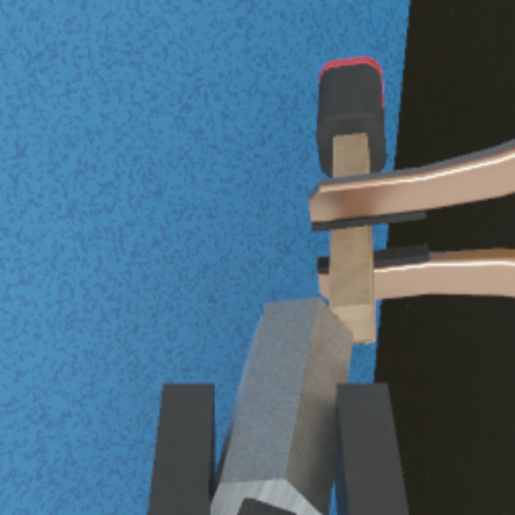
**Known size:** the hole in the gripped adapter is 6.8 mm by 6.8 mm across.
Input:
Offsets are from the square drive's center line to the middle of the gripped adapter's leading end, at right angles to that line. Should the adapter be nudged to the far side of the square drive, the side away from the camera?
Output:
No
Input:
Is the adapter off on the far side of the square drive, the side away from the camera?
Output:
Yes
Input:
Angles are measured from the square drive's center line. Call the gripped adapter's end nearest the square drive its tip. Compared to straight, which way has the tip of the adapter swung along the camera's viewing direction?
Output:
Toward the camera
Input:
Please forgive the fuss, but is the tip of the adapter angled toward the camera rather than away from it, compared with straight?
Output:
Yes
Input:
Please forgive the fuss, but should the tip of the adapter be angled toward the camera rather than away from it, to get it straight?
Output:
No
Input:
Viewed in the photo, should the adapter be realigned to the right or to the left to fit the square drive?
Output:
Right
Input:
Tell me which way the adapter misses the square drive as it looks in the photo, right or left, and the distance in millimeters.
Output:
Left, 7.2 millimeters
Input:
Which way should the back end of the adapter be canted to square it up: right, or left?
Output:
It should be canted right.
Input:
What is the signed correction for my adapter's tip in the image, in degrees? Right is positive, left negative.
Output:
-4°
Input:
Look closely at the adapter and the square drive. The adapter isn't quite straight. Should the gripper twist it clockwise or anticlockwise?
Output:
anticlockwise
